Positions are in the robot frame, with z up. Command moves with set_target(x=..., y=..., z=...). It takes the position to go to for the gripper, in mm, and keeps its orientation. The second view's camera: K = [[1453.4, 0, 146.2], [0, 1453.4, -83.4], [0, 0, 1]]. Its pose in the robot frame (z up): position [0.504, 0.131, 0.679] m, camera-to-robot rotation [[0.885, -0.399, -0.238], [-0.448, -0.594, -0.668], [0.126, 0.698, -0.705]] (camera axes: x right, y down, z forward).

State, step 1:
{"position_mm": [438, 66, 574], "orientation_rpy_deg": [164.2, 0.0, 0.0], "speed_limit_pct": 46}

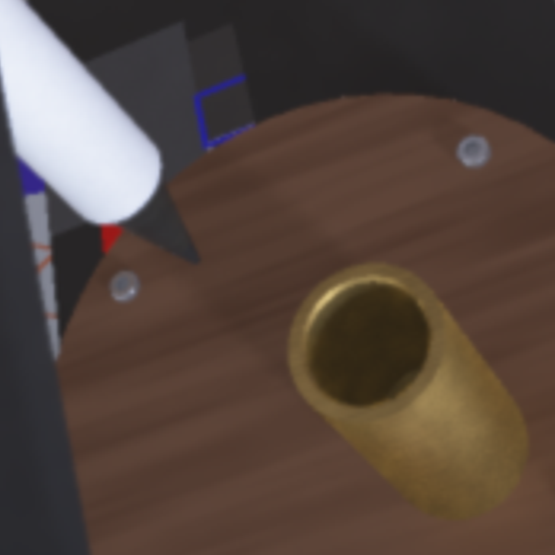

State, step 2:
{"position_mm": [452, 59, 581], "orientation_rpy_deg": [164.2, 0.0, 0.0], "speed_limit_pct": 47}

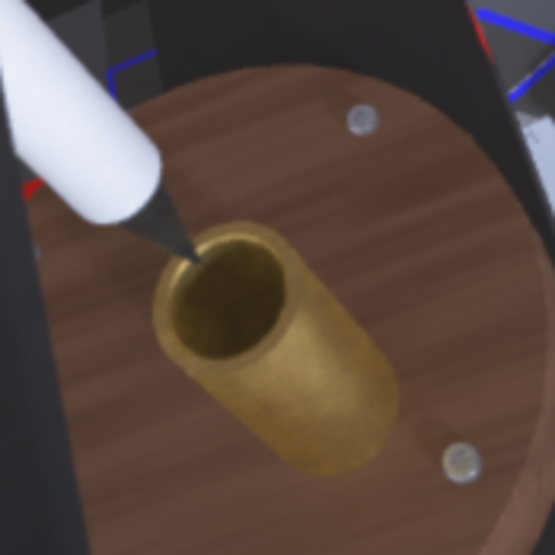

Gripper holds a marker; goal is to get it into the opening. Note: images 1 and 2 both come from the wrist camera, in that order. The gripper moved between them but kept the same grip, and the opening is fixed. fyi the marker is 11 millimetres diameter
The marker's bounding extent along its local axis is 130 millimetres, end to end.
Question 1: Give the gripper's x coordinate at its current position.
452
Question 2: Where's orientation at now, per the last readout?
[164.2, 0.0, 0.0]
